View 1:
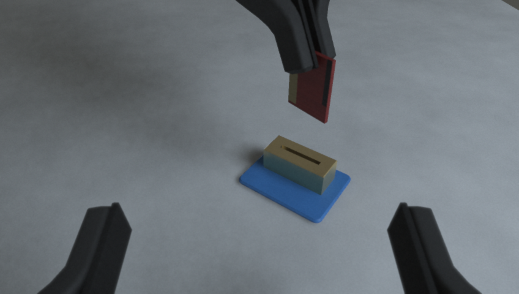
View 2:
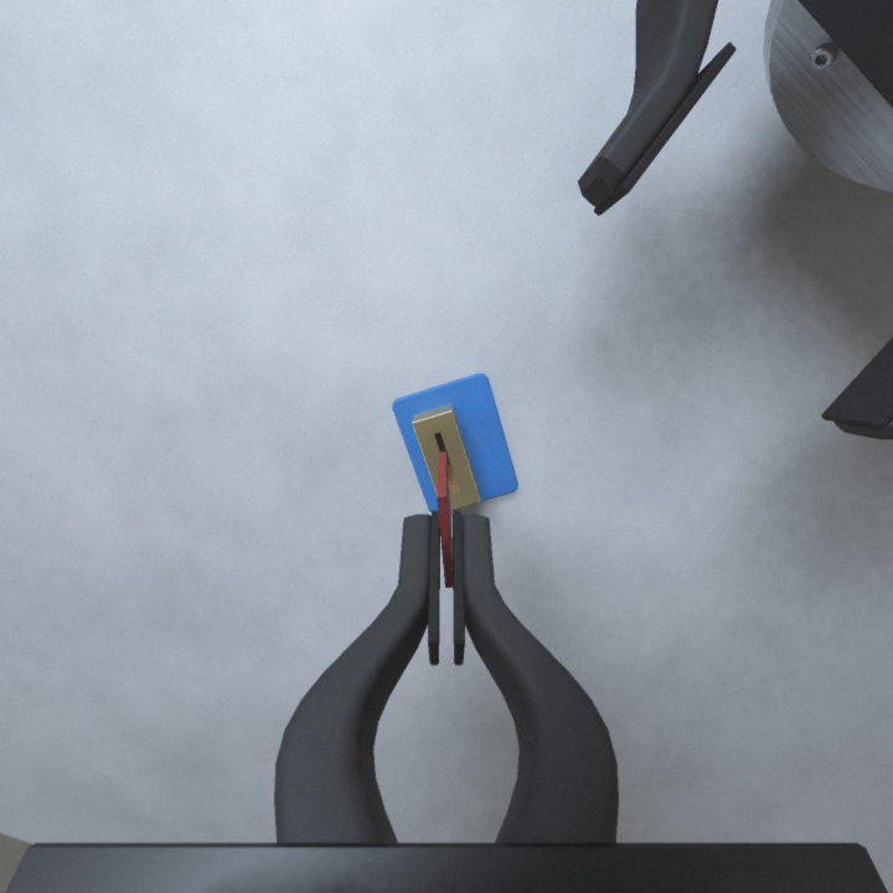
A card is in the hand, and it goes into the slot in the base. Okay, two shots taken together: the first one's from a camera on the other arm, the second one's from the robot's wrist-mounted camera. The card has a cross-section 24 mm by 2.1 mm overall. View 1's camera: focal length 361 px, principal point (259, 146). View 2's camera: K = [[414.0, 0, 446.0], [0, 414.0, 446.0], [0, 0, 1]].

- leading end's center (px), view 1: (307, 112)
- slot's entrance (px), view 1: (299, 154)
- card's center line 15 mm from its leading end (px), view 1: (309, 85)
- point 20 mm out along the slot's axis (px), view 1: (302, 125)
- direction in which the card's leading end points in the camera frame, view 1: [0.01, 0.75, 0.66]
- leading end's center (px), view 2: (445, 489)
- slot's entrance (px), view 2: (447, 463)
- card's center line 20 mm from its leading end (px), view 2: (445, 519)
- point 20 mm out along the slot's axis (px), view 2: (447, 483)
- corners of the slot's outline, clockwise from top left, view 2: (433, 434), (440, 432), (459, 491), (453, 492)
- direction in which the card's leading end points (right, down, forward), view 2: [0.00, -0.29, 0.96]
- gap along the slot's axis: 29.0 mm
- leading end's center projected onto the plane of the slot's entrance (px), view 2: (445, 458)
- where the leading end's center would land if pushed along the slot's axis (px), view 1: (303, 155)

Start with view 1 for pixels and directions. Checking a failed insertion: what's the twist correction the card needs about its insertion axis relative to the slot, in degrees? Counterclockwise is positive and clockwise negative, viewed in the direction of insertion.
13°

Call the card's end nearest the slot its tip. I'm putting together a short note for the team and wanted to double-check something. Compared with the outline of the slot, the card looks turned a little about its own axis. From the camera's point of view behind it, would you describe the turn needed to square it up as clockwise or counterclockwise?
Counterclockwise

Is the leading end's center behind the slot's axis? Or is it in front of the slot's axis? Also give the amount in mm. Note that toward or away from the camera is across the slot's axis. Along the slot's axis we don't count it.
0.9 mm in front

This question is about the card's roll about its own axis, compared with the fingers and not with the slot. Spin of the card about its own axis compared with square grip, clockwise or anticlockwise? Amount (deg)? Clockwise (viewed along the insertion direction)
4 degrees anticlockwise
